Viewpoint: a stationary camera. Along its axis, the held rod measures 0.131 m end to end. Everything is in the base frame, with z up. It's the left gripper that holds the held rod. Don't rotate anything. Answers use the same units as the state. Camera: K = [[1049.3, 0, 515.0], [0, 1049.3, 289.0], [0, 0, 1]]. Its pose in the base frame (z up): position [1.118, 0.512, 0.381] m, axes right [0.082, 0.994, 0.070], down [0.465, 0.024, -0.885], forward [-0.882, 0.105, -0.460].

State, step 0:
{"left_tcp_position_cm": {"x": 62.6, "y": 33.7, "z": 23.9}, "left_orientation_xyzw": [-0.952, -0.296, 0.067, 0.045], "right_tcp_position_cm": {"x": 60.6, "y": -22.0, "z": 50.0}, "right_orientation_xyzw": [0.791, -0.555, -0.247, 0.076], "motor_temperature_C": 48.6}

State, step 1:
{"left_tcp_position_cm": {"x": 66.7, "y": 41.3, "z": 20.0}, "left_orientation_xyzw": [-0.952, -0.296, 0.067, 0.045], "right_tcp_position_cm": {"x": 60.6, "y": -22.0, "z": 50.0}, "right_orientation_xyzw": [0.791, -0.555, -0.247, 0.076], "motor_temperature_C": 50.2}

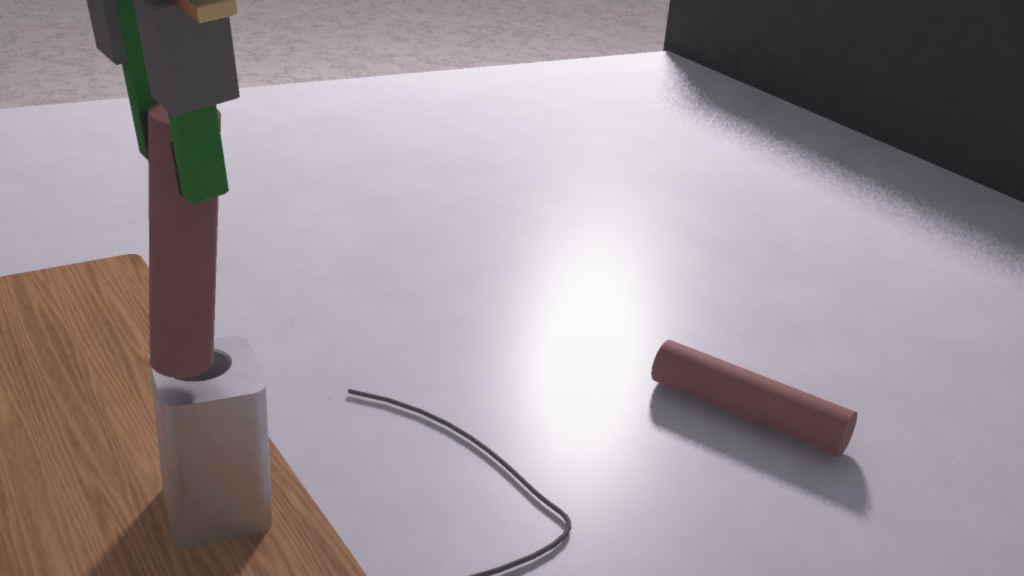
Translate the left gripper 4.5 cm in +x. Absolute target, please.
{"x": 71.2, "y": 41.3, "z": 20.0}

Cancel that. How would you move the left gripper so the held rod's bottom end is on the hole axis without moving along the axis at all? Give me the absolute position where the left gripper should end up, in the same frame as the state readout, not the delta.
{"x": 65.3, "y": 41.8, "z": 20.0}

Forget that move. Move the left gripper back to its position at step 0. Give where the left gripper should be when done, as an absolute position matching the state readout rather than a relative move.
{"x": 62.6, "y": 33.7, "z": 23.9}
